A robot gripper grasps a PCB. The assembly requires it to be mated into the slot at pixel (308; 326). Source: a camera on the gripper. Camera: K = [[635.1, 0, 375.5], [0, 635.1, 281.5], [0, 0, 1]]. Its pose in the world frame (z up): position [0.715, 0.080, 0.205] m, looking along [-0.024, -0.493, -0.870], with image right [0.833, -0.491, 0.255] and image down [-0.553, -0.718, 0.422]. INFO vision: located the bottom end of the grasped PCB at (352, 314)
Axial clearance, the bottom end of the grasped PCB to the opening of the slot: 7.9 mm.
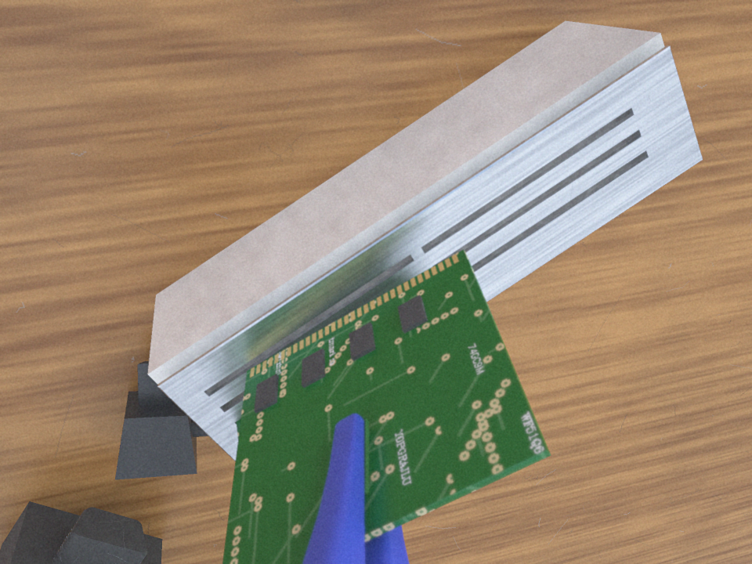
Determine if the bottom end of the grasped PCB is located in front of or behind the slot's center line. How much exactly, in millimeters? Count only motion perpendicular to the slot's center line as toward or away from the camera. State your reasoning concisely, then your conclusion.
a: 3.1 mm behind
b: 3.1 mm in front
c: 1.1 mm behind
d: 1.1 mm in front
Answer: Leading end at (352, 314), slot at (308, 326)
Gap along the axis ≈ 7.9 mm
Pushed straight in, it lands at (345, 300)
Its miss has a component of 9.8 px toward the viewer
Scale that way ≈ 3.18 px/mm
Offset = 9.8 / 3.18 = 3.1 mm
Answer: b
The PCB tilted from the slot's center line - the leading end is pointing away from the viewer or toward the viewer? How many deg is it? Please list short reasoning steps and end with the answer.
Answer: If it were straight, the PCB would be seen about 31° from end-on
It's seen about 35° from end-on
Its rear end leans 35 - 31 = 4° away from the viewer, so its leading end points toward the viewer
Answer: toward, 4 degrees
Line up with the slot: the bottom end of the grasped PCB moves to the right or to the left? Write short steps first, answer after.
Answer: Leading end at (352, 314), slot at (308, 326)
Gap along the axis ≈ 7.9 mm
Pushed straight in, it lands at (345, 300)
Its miss has a component of 43.6 px to the right
Scale that way ≈ 3.69 px/mm
Offset = 43.6 / 3.69 = 11.8 mm
Answer: left
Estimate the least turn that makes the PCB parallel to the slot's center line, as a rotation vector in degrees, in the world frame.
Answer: [-1, 12, 0]
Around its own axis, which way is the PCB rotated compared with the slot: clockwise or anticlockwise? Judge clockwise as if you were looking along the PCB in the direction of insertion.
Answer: anticlockwise
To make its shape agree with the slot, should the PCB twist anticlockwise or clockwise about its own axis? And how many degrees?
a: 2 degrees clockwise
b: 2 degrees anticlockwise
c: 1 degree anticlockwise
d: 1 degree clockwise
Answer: a
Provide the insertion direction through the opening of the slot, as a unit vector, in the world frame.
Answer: [0.00, 0.00, -1.00]
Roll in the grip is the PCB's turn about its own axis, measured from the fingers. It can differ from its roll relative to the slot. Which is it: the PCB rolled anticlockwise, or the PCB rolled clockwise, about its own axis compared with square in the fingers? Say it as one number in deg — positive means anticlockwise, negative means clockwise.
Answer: -8
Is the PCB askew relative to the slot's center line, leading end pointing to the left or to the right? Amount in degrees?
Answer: right, 11 degrees
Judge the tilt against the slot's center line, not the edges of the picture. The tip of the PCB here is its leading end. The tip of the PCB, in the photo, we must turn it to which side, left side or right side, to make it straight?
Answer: left
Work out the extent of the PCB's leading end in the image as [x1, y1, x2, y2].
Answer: [250, 251, 461, 371]
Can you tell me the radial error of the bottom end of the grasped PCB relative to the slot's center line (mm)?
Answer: 12.2 mm
